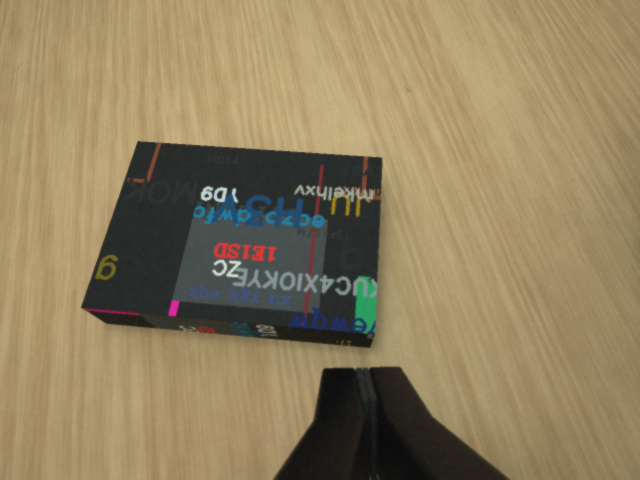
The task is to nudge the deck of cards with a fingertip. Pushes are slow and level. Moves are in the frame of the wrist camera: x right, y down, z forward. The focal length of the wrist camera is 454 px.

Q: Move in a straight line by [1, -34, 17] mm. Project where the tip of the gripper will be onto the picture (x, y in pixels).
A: [360, 279]

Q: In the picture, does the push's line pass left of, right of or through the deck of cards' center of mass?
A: Right of it

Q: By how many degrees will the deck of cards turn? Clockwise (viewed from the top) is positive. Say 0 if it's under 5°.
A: -22

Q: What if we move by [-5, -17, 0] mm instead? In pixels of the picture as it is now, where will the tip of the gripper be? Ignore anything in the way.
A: [344, 344]
